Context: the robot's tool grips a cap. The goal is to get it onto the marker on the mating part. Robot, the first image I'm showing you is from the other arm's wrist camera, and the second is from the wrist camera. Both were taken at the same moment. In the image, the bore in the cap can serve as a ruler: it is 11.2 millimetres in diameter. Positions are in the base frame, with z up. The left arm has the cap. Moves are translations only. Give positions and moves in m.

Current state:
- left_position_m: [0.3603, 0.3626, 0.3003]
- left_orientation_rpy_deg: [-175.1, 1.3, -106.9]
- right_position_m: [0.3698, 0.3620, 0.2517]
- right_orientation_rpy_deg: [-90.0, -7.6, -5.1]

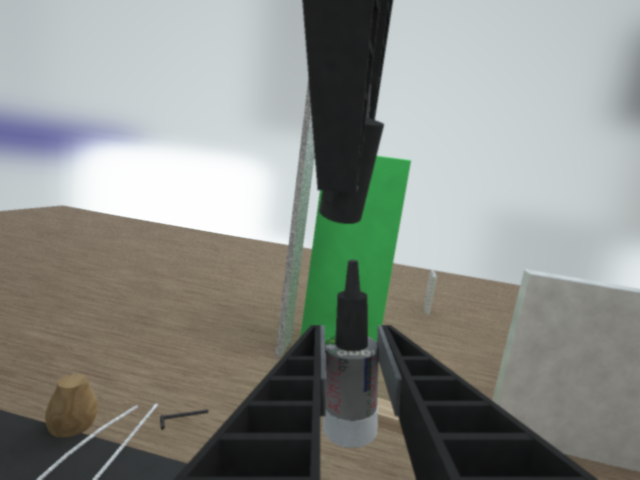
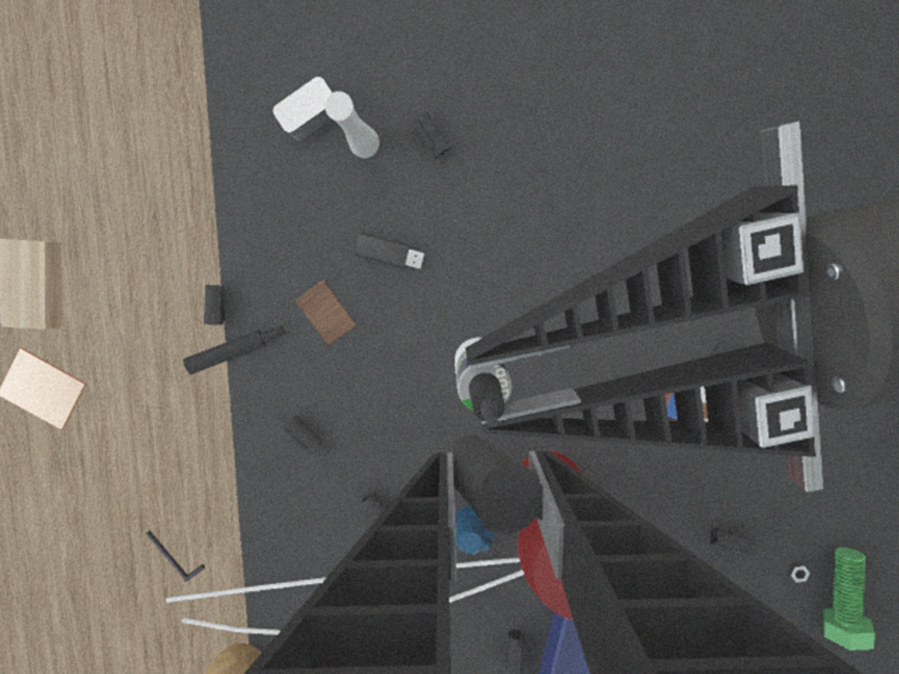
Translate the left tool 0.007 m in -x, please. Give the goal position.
[0.3533, 0.3626, 0.3003]

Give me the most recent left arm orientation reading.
[-175.1, 1.3, -106.9]
